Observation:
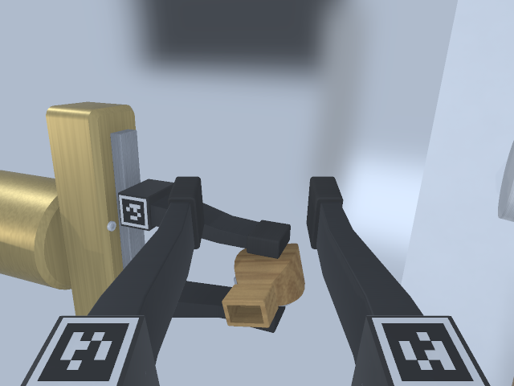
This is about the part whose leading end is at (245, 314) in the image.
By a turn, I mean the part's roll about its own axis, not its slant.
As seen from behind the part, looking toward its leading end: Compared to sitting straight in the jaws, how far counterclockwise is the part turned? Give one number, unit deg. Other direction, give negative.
-13.5
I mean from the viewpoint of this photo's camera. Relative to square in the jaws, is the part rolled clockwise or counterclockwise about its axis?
Counterclockwise
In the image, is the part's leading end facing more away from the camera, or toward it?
Toward
